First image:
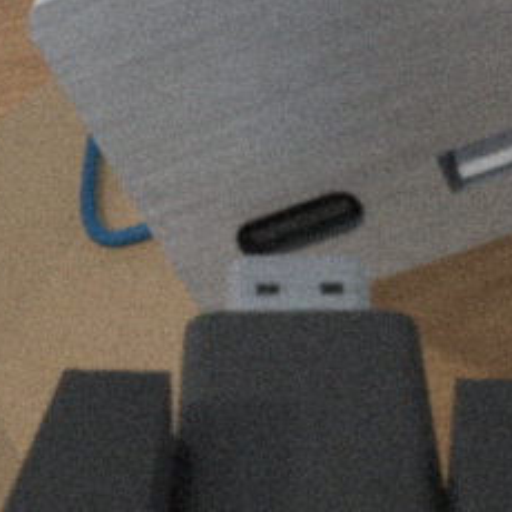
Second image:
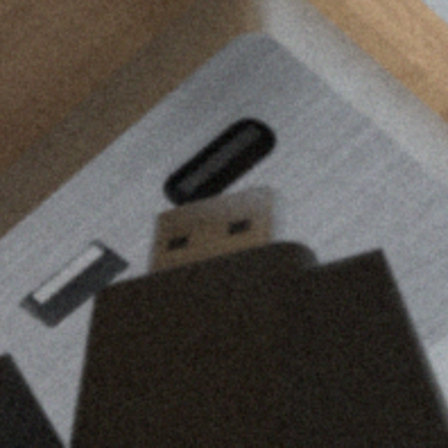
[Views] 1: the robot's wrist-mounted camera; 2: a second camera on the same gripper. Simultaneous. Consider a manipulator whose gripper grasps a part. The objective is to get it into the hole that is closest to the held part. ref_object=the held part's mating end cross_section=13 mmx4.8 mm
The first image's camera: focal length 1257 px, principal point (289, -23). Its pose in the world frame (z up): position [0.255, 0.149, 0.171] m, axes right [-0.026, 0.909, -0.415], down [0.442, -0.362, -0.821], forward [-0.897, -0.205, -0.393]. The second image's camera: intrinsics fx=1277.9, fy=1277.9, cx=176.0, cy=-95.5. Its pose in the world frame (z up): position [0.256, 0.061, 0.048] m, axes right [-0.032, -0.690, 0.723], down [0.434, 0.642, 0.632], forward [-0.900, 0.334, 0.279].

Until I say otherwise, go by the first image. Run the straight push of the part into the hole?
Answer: Not yet. Swing the part's rear end 3 degrees to the left, pivoting on its tip. Roll it 25 degrees anticlockwise, as seen from its rear end. Then guide it straight in.
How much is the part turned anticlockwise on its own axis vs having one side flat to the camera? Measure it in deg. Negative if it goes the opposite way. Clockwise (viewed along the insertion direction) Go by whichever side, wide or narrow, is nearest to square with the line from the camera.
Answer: -2
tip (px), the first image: (297, 274)
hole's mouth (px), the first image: (299, 226)
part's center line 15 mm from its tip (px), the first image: (302, 390)
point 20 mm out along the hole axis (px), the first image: (295, 373)
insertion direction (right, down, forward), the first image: [0.03, -0.44, 0.90]
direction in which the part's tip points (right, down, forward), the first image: [-0.02, -0.42, 0.91]
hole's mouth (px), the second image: (219, 165)
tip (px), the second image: (220, 215)
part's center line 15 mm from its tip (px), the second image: (213, 340)
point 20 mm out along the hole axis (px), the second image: (218, 314)
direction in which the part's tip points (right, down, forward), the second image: [0.07, -0.47, 0.88]
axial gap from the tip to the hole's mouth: 7.4 mm
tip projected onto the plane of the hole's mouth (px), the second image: (220, 166)
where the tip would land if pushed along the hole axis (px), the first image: (299, 225)
